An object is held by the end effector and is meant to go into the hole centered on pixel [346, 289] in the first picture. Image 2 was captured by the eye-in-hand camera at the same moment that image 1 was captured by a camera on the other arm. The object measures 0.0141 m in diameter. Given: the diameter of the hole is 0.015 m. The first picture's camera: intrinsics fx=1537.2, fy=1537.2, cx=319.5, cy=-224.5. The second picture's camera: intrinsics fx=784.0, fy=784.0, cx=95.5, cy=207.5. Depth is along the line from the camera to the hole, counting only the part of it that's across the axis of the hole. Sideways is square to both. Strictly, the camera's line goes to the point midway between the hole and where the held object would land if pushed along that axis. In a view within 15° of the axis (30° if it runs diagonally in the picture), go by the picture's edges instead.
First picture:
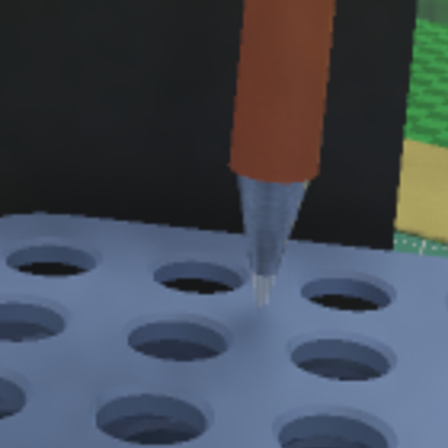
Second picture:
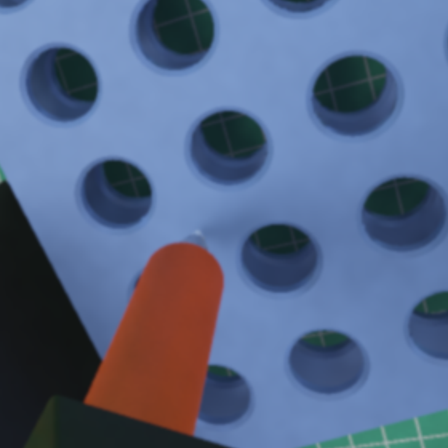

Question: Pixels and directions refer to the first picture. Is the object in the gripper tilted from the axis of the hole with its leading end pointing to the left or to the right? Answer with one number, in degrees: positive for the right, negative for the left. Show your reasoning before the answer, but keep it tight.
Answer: Leading end at (260, 305)
30 mm back along its center line: (278, 120)
If it were straight, that would be at (278, 120)
The difference has a component of 0.0 px to the right
At about 6.34 px/mm, that's 0.0 / 6.34 = 0.0 mm
Its tail end leans asin(0.0 / 30) = 0° that way
Answer: 0

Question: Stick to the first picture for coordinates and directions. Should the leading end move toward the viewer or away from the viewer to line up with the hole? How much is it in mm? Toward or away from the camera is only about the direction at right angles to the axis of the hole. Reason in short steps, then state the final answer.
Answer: The first picture: leading end at (260, 305), hole at (346, 289)
The second picture: leading end at (198, 233), hole at (115, 196)
Let g be the gap along the axis, d the offset away from the first picture's camera, and s the offset to the right in the first picture
s ≈ -13.6 mm
In the first picture it looks -3.8 mm out along the axis: 0.93 g + 0.37 d + 0.01 s = -3.8
In the second picture it looks -3.1 mm out along the axis: 0.38 g + 0.8 d - 0.47 s = -3.1
Solving: g = 1.0 mm, d = -12.3 mm
Answer: away, 12.3 mm
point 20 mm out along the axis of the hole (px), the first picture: (357, 172)
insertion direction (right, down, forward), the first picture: [-0.10, 0.99, 0.06]
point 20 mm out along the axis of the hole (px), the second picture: (91, 231)
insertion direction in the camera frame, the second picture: [0.23, -0.33, 0.91]
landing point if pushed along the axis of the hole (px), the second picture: (198, 232)
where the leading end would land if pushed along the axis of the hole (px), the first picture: (259, 311)
